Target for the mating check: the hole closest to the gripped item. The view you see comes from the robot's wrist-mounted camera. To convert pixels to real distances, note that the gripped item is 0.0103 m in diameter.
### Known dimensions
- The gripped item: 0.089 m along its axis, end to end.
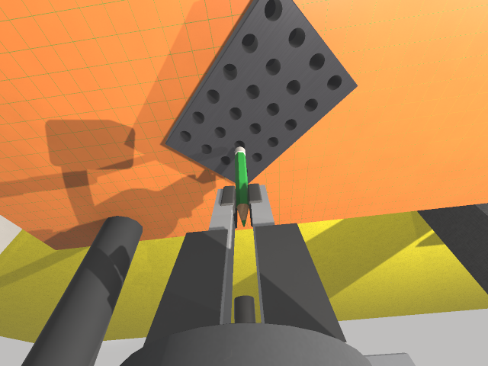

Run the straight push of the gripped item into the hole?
Yes. It's lined up and straight, so guide it straight in.
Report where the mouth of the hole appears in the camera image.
[239, 145]
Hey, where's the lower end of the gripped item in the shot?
[239, 150]
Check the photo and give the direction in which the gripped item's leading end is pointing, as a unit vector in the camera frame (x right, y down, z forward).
[-0.05, -0.69, 0.73]
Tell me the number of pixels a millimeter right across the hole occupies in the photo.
1.0
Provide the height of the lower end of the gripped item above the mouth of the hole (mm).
8.3 mm
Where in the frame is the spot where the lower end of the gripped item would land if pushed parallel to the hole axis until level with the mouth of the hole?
[239, 146]
